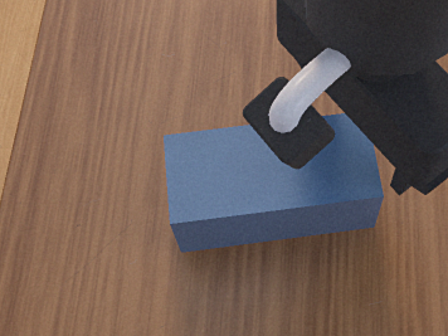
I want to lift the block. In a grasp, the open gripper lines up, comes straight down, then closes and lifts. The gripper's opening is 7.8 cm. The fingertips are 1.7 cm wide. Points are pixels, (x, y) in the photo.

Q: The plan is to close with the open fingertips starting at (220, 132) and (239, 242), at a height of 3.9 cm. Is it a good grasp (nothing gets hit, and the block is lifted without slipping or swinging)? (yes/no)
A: yes
